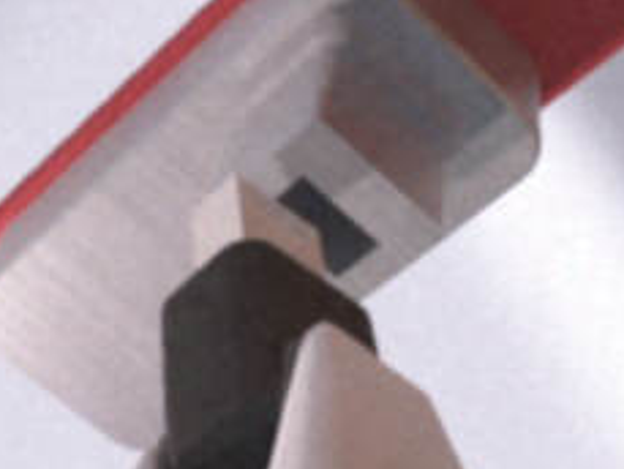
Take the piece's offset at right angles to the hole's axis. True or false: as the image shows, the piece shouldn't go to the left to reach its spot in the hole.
True

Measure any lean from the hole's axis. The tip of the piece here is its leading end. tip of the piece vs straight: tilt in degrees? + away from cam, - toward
-1.5°

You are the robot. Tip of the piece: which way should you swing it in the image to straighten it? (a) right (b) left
a

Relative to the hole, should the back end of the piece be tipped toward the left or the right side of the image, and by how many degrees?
Toward the left side, 12.4 degrees

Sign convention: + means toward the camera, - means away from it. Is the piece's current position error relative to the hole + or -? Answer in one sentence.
The error is +.
